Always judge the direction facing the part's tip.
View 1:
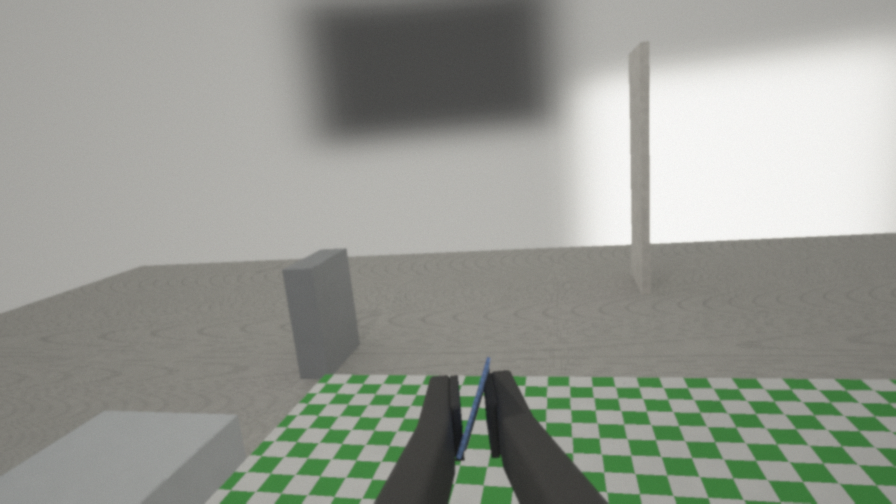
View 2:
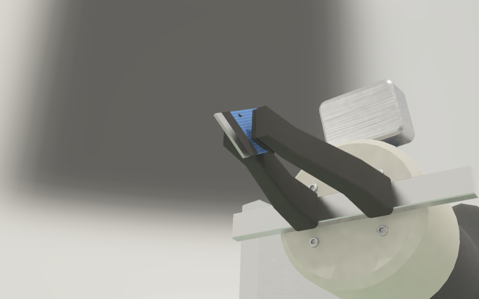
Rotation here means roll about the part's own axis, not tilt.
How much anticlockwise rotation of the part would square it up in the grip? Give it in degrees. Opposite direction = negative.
-23
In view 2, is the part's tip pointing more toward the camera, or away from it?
Toward
